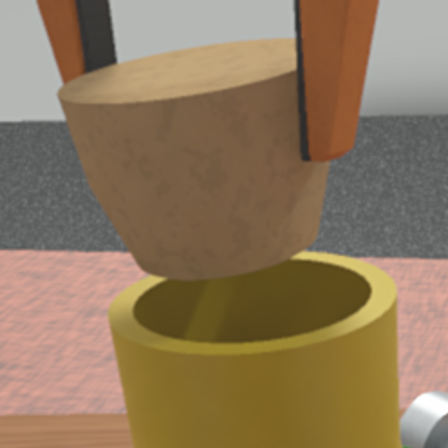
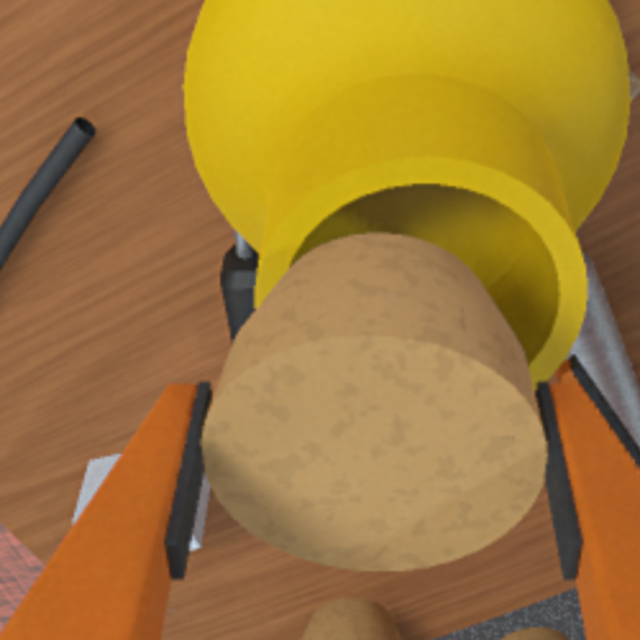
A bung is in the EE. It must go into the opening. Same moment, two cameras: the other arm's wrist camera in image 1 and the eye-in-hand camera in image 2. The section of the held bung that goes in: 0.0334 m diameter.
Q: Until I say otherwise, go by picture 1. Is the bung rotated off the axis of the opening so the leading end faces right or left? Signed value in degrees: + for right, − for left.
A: +4

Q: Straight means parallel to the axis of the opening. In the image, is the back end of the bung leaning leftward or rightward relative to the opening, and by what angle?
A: Leftward, 4°

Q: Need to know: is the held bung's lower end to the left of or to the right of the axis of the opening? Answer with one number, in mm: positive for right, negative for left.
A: -3

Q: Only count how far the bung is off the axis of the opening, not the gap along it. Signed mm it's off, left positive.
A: 3 mm

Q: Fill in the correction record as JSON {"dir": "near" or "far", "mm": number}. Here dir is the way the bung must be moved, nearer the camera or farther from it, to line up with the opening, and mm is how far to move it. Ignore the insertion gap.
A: {"dir": "near", "mm": 5}

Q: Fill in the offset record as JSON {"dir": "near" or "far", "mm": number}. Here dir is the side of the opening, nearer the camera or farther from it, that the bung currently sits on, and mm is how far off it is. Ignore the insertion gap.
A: {"dir": "far", "mm": 5}
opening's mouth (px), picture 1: (252, 296)
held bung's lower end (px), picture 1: (227, 244)
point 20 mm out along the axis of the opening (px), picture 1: (236, 147)
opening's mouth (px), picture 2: (421, 304)
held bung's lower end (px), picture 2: (380, 323)
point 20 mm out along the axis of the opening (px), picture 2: (429, 410)
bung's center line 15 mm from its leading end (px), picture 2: (376, 412)
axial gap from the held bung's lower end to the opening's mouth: 6 mm
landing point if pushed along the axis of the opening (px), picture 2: (380, 293)
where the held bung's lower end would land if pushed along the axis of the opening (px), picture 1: (232, 287)
